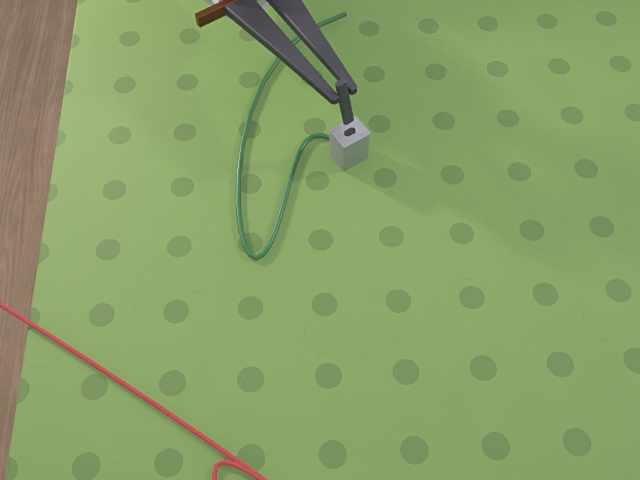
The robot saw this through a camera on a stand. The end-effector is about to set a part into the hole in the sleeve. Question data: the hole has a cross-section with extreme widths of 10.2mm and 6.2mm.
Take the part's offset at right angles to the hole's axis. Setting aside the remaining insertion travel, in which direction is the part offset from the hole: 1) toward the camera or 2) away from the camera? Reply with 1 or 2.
2

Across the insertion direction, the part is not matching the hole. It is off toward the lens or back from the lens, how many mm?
Back from the lens, 4.5 mm.

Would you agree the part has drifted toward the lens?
No

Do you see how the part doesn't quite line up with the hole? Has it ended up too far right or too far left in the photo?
It's ended up too far left.

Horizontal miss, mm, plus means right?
-1.2 mm

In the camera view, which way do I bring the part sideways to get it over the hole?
To the right

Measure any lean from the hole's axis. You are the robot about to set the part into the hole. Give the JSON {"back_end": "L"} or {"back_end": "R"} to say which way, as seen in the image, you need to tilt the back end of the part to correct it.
{"back_end": "R"}

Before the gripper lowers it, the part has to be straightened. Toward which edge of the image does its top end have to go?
Right

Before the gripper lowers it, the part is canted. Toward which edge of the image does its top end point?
Left

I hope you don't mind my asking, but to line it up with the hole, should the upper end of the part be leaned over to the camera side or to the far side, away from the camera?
Camera side
